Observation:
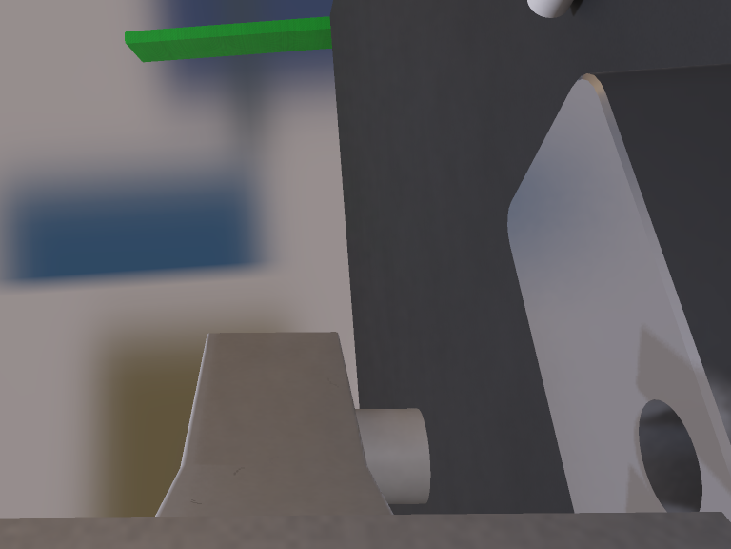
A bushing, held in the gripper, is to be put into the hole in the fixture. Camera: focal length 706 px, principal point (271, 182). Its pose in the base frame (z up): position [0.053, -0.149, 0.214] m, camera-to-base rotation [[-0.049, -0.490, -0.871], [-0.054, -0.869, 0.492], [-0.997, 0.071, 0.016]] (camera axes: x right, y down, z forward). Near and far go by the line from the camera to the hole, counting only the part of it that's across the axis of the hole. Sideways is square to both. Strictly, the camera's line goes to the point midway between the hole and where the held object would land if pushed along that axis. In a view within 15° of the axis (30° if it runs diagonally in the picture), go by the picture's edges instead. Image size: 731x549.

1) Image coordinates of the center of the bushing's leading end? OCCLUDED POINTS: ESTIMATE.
(420, 455)
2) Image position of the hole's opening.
(668, 459)
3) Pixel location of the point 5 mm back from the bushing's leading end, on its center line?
(381, 455)
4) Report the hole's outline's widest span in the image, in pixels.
128
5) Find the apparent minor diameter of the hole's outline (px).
53
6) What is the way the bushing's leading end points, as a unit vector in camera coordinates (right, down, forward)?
[1.00, -0.01, 0.00]
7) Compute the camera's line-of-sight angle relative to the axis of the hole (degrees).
64.7
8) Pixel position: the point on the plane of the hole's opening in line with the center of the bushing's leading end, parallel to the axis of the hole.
(653, 440)
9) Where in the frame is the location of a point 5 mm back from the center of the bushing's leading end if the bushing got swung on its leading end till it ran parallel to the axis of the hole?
(381, 457)
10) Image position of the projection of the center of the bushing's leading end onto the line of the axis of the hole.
(426, 474)
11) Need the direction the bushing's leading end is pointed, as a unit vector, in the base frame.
[-0.04, -0.05, -1.00]
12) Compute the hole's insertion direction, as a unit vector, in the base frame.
[0.00, 0.00, -1.00]
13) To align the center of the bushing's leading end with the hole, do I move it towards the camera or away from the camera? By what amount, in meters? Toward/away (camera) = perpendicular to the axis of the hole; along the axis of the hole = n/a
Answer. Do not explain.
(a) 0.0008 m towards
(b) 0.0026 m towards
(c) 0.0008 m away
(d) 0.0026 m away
b
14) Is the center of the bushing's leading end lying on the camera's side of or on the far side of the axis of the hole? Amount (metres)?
0.0026 m to the far side
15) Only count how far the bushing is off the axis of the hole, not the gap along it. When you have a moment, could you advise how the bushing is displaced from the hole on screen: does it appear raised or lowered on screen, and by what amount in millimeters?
Raised, 2.3 mm
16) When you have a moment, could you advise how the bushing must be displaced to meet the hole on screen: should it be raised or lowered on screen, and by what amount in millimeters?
Lowered, 2.3 mm
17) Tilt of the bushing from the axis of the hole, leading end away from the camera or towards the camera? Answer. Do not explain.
Away
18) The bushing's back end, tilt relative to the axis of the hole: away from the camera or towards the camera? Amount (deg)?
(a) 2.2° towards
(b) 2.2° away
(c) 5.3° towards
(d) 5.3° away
a
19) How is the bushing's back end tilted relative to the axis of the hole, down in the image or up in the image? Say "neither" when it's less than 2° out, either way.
Up
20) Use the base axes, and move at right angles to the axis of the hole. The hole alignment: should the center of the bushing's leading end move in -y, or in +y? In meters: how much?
0.0026 m -y
